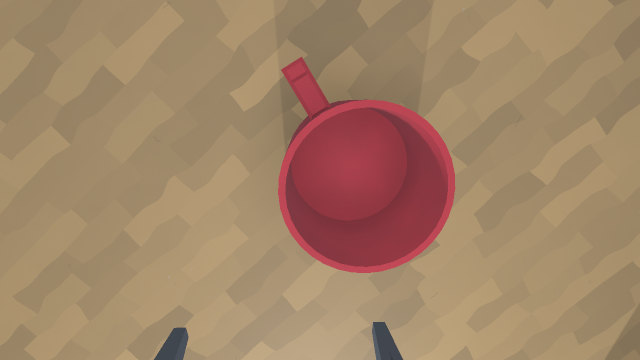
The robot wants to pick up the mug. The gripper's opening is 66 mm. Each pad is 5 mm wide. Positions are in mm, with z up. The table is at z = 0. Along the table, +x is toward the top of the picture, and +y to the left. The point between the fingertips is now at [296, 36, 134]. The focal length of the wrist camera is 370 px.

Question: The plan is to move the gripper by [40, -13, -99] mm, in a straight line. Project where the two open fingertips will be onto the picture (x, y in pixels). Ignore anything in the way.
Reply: [255, 170] and [366, 168]

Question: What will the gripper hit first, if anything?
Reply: Nothing

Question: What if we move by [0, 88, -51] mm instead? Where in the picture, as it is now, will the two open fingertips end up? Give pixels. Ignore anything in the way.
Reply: [36, 270] and [175, 267]

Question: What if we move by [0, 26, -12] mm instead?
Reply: [129, 314] and [301, 310]
